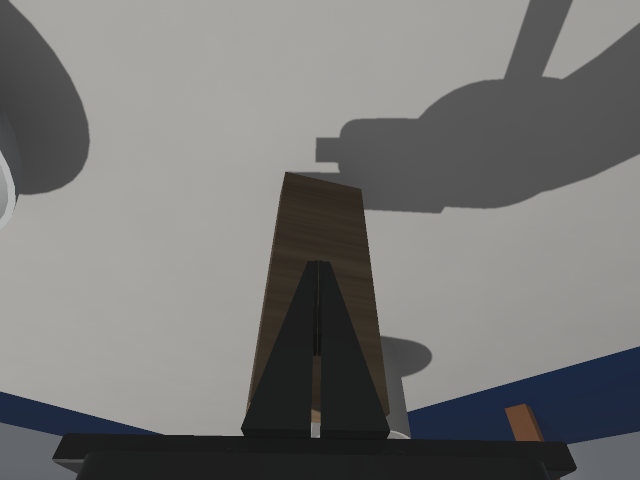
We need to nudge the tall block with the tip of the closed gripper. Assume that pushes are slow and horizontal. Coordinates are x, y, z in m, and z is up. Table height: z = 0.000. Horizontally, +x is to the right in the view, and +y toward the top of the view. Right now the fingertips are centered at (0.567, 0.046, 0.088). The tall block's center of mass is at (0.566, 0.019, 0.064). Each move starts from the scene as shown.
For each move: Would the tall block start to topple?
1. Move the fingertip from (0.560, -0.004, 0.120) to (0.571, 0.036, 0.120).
Yes.
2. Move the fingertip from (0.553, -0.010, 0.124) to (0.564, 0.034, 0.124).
Yes.
